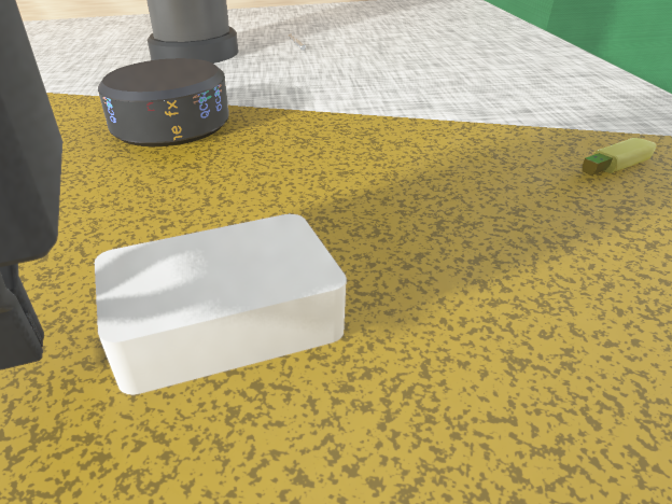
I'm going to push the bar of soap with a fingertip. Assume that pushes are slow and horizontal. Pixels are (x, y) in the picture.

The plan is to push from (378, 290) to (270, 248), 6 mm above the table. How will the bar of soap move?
It slides, and turns counterclockwise by about 25° (seen from above).
